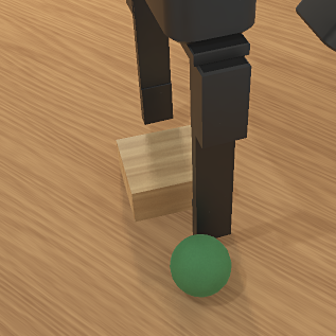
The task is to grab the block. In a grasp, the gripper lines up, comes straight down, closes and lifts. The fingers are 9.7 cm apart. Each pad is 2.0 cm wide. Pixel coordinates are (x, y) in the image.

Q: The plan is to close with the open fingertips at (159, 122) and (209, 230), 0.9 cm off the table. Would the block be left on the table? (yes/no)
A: no
